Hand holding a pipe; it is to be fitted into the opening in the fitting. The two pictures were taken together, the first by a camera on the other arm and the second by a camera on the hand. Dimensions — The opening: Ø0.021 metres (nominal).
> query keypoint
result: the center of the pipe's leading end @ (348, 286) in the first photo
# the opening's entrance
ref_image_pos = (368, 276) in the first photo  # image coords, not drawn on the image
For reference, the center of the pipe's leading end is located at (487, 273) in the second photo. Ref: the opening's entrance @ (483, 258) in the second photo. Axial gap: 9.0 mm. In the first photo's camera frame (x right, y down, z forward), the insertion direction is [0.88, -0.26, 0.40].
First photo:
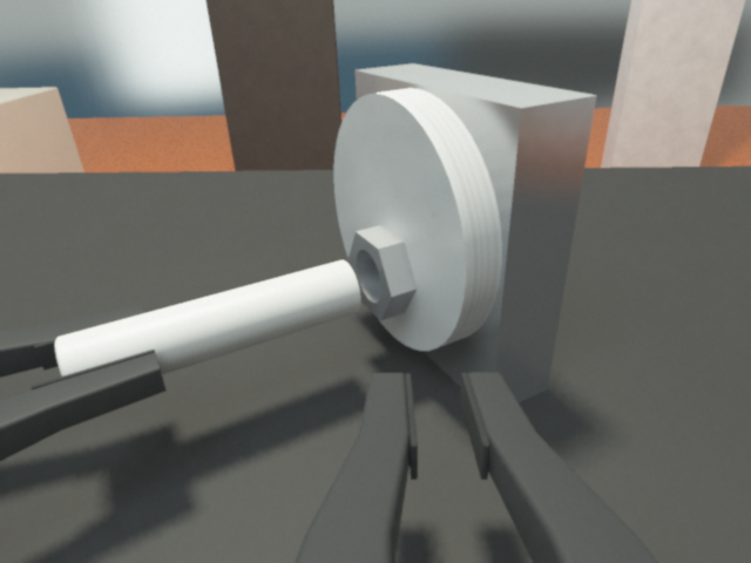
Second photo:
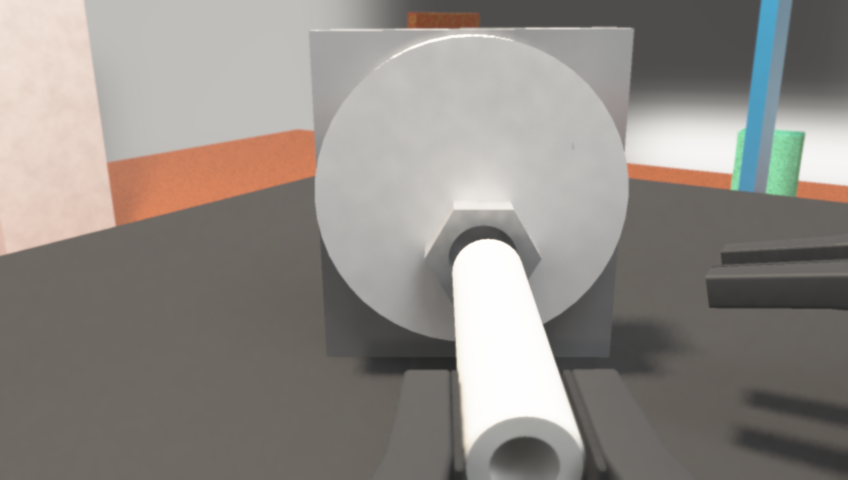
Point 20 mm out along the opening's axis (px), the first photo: (320, 290)
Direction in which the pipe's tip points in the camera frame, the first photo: [0.88, -0.26, 0.40]
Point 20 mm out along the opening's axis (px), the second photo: (487, 281)
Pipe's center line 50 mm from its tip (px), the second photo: (501, 348)
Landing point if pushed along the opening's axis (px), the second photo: (485, 263)
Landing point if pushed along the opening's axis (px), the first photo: (369, 280)

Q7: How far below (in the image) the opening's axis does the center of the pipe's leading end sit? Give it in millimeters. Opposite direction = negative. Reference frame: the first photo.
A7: 1.7
